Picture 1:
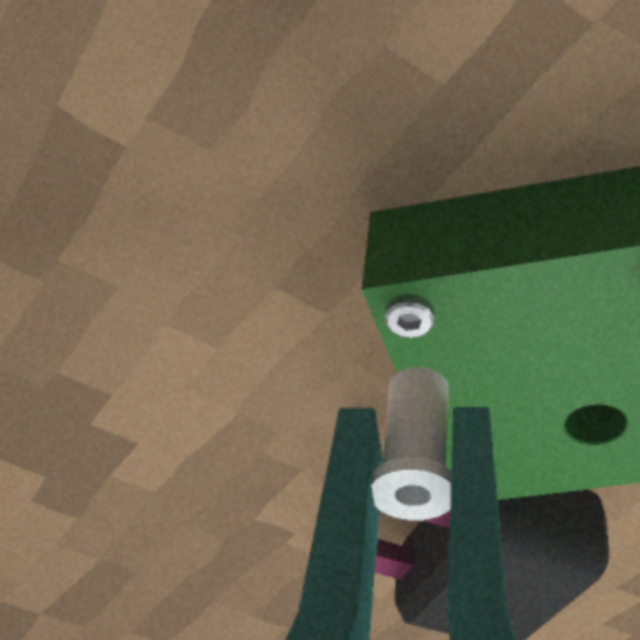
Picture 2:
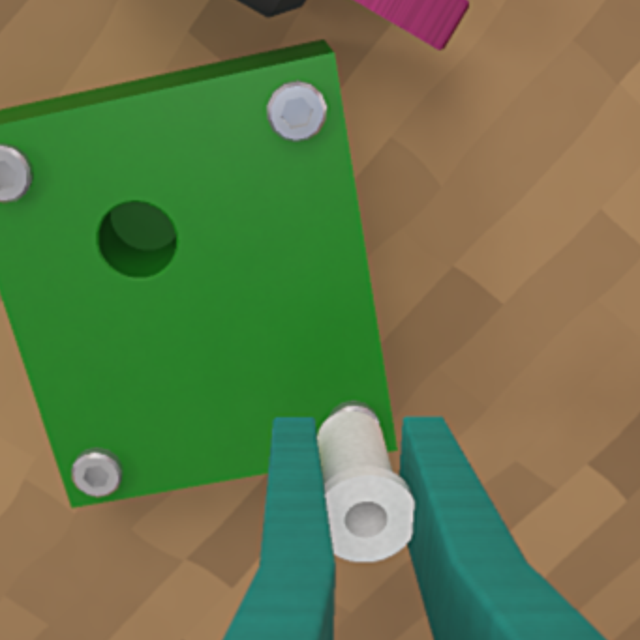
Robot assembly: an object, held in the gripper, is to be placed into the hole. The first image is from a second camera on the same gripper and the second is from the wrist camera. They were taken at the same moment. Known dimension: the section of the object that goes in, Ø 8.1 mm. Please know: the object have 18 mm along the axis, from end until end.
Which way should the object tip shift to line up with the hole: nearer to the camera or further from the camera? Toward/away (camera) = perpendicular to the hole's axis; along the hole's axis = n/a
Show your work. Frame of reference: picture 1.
Picture 1: tip at [419, 387], hole at [595, 425]
Picture 2: tip at [349, 440], hole at [137, 241]
Let g be the gap along the axis, d the offset away from picture 1's camera, and s the offset to the right in picture 1
s ≈ -26.0 mm
In picture 1 it looks -7.1 mm out along the axis: 0.78 g + 0.62 d + 0.06 s = -7.1
In picture 2 it looks 13.8 mm out along the axis: 0.3 g - 0.88 d + 0.37 s = 13.8
Solving: g = 11.1 mm, d = -22.8 mm
So: Further

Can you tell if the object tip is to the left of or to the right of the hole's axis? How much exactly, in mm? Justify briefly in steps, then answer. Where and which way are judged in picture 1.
Tip at [419, 387], hole at [595, 425]
Gap along the axis ≈ 11.2 mm
Pushed straight in, it lands at [422, 328]
Its miss has a component of 170.9 px to the left
Scale that way ≈ 6.58 px/mm
Offset = 170.9 / 6.58 = 26.0 mm
So: Left, 26.0 mm

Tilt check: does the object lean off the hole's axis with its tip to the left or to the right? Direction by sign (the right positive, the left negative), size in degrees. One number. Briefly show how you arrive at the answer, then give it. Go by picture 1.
Tip at [419, 387]
10 mm back along its center line: [415, 445]
If it were straight, that would be at [415, 445]
The difference has a component of 0.0 px to the right
At about 7.61 px/mm, that's 0.0 / 7.61 = 0.0 mm
Its rear end leans asin(0.0 / 10) = 0° that way
So: 0
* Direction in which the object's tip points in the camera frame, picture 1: [0.01, -0.78, 0.63]
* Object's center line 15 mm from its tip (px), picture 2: [363, 504]
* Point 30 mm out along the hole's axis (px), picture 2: [105, 329]
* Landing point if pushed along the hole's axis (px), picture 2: [341, 401]

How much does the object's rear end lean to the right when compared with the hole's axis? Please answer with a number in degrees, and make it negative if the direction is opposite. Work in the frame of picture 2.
0
